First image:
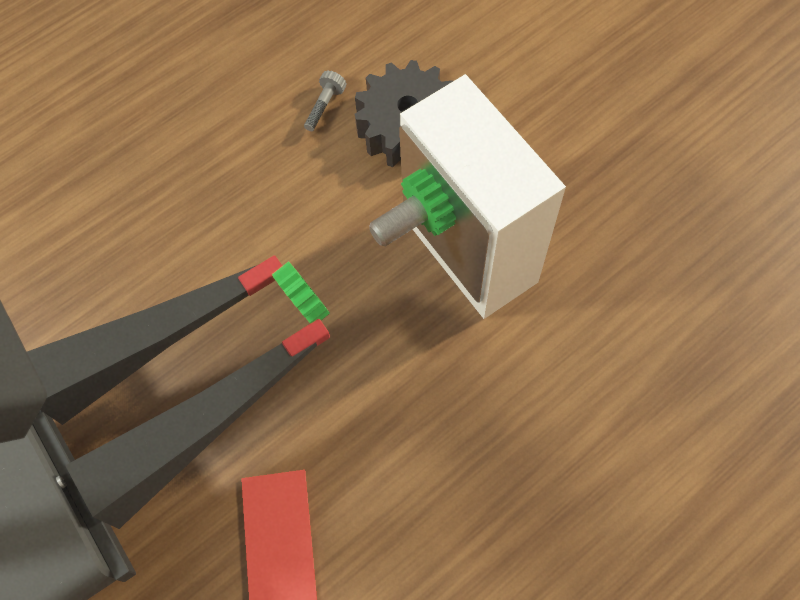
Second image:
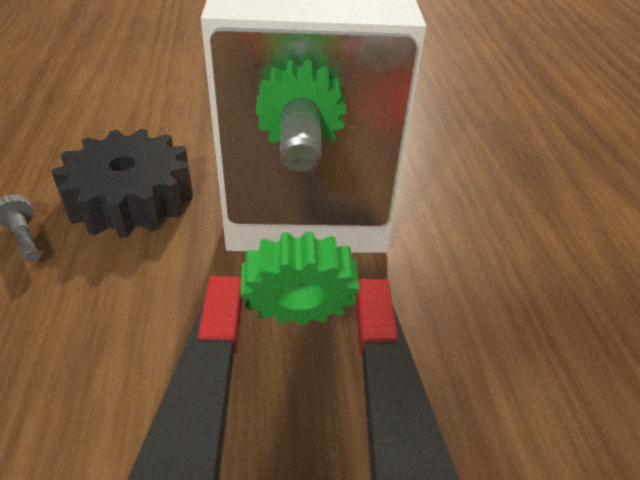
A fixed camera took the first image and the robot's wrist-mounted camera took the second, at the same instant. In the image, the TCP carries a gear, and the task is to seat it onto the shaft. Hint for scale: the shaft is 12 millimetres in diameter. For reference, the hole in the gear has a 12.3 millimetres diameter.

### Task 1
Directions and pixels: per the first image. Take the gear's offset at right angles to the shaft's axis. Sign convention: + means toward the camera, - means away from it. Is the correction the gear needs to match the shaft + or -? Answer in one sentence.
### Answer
The correction is +.
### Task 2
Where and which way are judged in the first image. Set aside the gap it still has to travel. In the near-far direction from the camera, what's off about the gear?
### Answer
It's too far from the camera.
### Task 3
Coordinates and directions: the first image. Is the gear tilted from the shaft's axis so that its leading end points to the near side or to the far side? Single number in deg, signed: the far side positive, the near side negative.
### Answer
-8
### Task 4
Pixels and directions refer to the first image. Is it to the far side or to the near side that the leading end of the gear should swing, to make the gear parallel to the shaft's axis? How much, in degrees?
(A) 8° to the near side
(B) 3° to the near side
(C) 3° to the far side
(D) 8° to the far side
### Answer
D
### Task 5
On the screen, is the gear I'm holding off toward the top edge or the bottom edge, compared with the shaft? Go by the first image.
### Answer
bottom
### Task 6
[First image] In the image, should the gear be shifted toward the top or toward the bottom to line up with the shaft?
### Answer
Toward the top
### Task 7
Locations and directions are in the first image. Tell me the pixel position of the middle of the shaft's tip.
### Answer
[375, 236]
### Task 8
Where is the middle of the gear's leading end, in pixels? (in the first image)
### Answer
[309, 287]
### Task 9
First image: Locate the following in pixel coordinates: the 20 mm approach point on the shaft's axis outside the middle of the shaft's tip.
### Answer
[336, 261]
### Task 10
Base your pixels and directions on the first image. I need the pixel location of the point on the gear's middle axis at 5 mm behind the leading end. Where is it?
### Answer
[300, 294]
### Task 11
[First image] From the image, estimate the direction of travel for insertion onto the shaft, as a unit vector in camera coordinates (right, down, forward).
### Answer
[0.82, -0.54, 0.20]
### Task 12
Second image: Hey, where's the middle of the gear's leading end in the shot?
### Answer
[299, 265]
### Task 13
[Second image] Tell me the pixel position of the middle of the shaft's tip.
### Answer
[300, 157]
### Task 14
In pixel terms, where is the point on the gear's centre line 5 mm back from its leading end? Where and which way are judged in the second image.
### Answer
[300, 282]
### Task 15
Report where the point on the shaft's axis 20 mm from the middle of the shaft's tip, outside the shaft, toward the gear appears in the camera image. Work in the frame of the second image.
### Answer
[300, 202]
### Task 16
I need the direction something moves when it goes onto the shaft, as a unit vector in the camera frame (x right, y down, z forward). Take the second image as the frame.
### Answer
[-0.03, -0.69, 0.72]
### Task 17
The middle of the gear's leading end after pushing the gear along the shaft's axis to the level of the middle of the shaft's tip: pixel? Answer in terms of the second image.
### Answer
[300, 181]
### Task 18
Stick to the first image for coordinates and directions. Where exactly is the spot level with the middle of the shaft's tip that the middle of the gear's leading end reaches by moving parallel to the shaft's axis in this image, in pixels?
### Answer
[376, 244]
